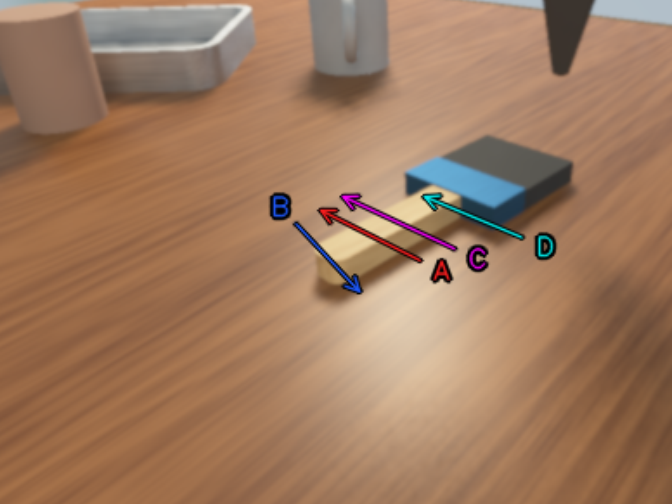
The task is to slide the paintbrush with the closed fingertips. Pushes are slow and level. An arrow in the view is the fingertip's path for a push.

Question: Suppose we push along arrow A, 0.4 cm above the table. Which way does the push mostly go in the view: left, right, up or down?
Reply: left

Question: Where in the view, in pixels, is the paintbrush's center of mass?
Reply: (460, 193)

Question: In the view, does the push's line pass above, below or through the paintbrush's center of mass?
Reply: Below it

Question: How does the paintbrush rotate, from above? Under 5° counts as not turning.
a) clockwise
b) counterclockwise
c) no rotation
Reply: a
